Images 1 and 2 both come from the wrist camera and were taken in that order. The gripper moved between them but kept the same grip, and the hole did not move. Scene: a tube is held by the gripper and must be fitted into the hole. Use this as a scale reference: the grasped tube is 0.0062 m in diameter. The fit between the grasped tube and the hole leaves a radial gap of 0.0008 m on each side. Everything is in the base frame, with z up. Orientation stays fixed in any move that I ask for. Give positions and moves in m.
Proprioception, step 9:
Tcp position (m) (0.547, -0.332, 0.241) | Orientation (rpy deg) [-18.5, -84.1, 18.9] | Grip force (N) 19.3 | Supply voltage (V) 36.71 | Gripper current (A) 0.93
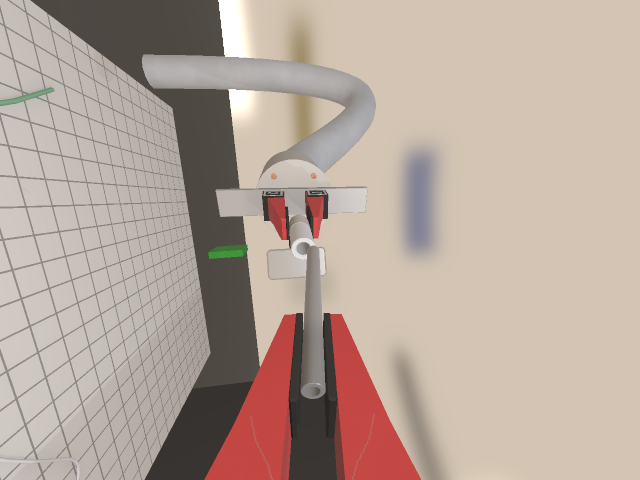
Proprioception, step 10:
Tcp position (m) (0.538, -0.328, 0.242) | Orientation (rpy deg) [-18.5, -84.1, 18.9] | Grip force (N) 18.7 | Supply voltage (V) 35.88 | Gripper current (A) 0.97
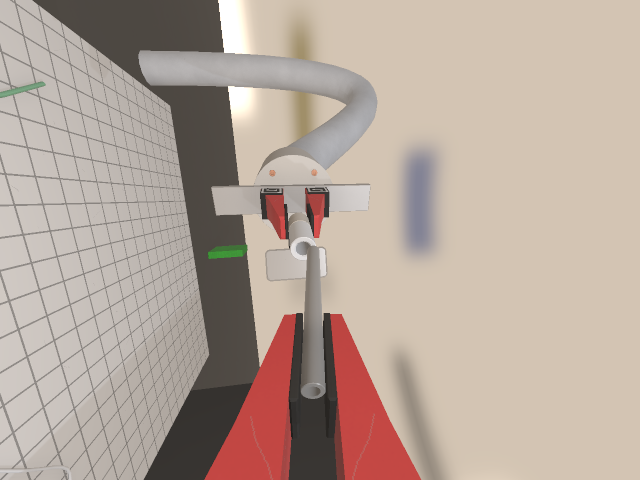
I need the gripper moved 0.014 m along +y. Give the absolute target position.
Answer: (0.538, -0.314, 0.242)
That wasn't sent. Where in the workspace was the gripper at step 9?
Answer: (0.547, -0.332, 0.241)
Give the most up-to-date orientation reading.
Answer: [-18.5, -84.1, 18.9]
